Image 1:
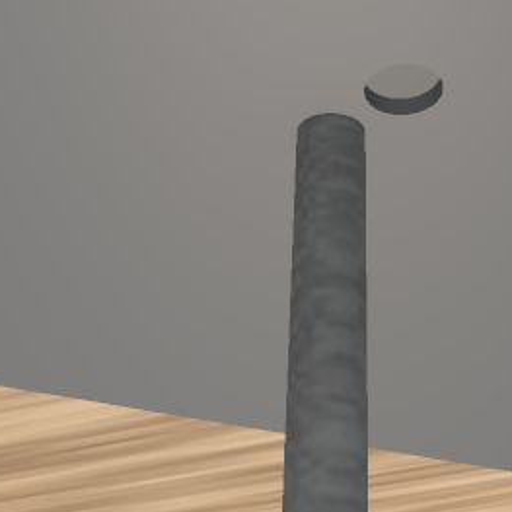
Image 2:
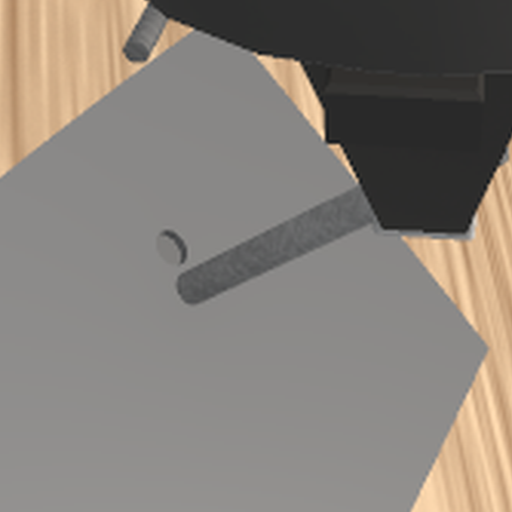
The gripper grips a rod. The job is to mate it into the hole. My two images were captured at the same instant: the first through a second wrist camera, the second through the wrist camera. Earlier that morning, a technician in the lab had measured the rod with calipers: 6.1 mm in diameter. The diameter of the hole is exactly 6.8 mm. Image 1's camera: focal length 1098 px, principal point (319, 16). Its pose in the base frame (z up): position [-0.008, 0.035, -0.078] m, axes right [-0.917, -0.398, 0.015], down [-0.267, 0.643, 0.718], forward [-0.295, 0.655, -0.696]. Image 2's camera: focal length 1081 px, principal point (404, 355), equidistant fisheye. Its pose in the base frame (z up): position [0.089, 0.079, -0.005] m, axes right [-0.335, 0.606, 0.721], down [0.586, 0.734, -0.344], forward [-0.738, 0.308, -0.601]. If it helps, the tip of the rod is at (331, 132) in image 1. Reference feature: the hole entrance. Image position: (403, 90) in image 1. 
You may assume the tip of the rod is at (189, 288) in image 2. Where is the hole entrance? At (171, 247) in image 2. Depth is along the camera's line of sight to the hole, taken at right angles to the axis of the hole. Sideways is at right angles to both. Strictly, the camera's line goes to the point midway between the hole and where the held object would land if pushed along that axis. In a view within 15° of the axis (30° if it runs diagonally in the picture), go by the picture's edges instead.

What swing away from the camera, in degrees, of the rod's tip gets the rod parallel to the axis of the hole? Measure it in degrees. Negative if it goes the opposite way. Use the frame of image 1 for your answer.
5
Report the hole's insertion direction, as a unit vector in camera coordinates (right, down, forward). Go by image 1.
[-0.01, -0.72, 0.70]
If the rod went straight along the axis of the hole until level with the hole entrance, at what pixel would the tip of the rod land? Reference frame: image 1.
(331, 128)
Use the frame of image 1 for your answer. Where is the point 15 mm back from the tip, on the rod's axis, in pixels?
(328, 290)
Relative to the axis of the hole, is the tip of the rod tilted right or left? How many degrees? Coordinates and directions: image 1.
2° right
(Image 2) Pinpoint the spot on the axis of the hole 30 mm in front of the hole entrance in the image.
(283, 169)
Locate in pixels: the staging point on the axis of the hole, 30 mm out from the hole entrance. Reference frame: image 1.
(434, 434)
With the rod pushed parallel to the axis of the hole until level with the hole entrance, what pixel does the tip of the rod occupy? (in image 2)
(188, 289)
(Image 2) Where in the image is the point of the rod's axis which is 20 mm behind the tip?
(270, 249)
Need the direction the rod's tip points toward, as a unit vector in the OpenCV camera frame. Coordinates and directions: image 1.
[0.02, -0.77, 0.63]
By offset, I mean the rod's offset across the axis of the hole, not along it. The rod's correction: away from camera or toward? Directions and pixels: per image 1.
Toward the camera.
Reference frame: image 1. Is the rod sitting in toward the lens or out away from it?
out
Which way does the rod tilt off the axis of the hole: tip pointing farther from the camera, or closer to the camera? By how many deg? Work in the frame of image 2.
1° closer
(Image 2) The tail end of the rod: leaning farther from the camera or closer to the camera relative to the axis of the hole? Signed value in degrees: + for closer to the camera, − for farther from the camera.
-1
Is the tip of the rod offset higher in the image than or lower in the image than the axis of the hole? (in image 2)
Lower
